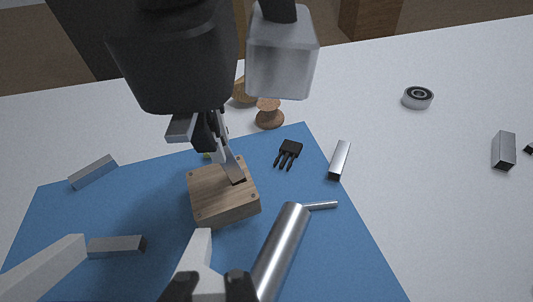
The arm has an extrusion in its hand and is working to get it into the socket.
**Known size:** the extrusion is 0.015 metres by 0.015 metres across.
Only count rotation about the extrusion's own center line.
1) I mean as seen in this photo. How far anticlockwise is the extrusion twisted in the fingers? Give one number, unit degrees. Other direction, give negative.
23
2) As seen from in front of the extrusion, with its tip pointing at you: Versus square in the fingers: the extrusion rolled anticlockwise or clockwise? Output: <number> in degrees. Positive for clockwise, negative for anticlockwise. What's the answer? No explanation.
23
